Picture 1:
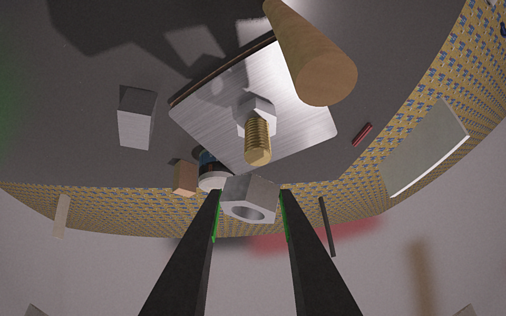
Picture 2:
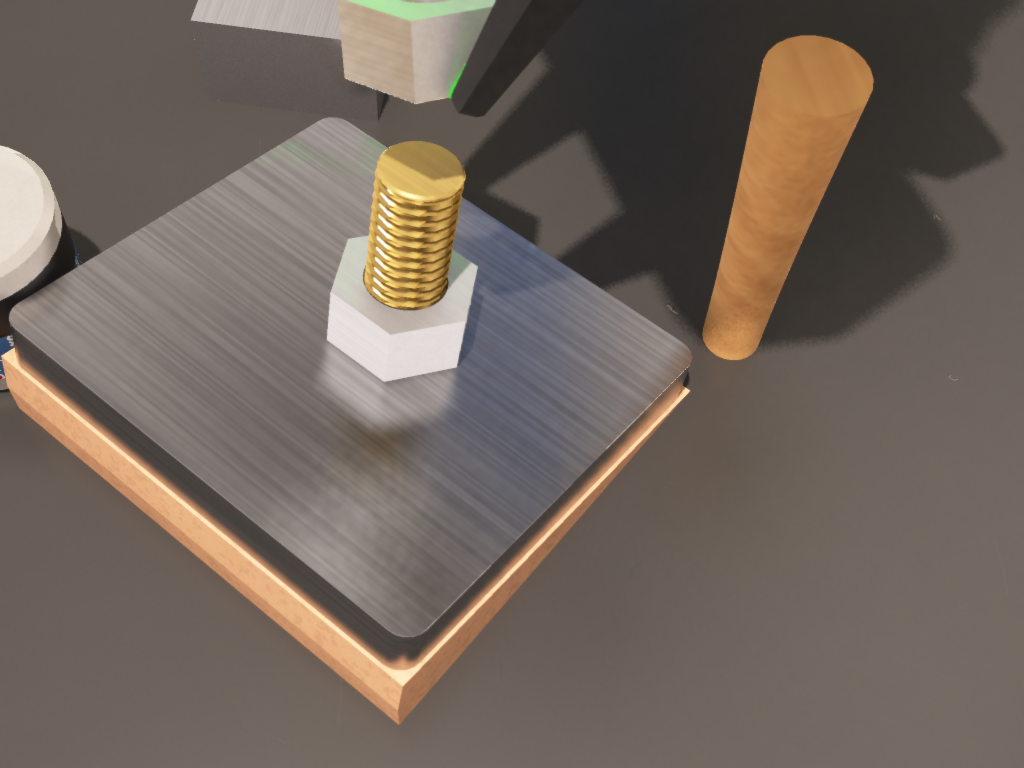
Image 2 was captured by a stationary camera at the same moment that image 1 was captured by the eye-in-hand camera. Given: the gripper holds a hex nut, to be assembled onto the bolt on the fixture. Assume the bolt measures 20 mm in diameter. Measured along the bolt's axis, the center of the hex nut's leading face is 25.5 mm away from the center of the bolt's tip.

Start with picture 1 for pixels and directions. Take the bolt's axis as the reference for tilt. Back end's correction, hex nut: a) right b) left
a
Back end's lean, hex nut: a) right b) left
b
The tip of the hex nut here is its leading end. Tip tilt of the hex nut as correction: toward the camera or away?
As correction, the tip should be tilted 5° away from the camera.
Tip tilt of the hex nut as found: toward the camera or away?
As found, the tip is tilted 5° toward the camera.
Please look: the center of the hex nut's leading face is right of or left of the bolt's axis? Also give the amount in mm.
2.9 mm left
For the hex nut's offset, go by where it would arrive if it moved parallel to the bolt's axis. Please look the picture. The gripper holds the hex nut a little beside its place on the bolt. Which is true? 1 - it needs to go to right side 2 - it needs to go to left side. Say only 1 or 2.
1
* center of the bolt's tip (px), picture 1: [257, 158]
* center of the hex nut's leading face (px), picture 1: [254, 188]
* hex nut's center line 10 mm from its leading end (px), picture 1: [250, 203]
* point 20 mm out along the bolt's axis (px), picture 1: [258, 181]
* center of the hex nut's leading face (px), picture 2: [431, 63]
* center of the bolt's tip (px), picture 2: [421, 168]
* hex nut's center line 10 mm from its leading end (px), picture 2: [429, 16]
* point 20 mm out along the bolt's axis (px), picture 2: [431, 93]
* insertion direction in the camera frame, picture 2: [-0.16, 0.64, 0.75]
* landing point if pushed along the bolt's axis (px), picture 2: [418, 159]
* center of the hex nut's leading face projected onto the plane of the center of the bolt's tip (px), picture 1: [253, 157]
